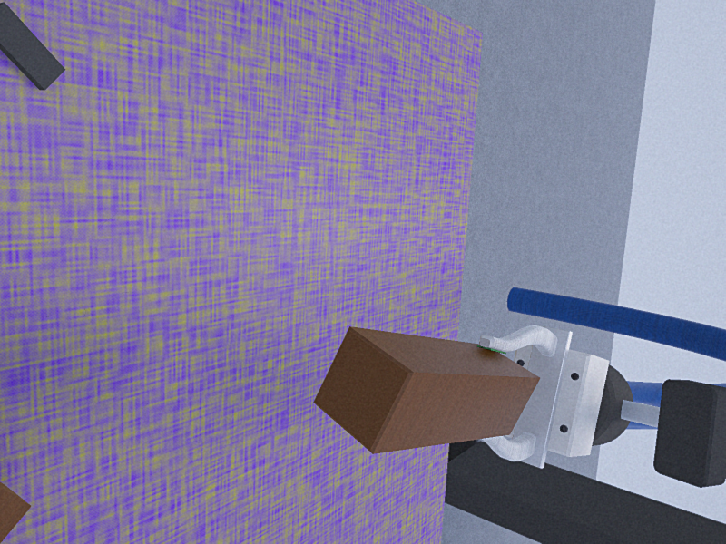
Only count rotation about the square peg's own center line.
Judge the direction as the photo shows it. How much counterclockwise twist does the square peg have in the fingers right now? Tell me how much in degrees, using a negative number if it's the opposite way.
-17.2
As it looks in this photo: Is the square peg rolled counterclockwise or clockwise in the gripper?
clockwise
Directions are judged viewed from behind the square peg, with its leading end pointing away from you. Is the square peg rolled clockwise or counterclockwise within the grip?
counterclockwise
